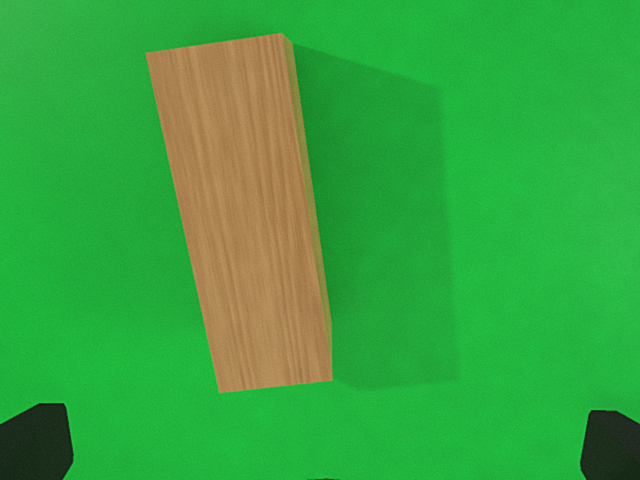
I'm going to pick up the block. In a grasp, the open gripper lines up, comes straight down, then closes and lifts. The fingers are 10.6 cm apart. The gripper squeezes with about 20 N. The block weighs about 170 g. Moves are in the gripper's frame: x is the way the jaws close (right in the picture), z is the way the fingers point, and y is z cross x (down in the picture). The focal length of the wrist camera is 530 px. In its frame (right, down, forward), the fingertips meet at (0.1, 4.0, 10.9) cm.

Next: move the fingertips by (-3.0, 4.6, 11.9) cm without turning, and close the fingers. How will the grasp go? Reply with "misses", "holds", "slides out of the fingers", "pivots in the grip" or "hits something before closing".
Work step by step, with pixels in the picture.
Open fingertips: (141, 347) and (377, 349)
Their height above the table: 1.7 cm
Way in: clear.
The fingers overlap it by 3.3 cm from their tips.
Width at the pads: 4.4 cm
Once gripped, the pads press on it head-on.
Weight: about 170 g
Center of mass: (256, 213), 6.2 cm horizontally from the middle of where it's gripped
The pads can hold that.
Answer: holds

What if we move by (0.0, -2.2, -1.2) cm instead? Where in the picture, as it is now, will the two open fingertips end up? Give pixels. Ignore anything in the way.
(22, 364) and (634, 371)

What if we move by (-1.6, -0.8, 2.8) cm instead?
(53, 334) and (471, 339)
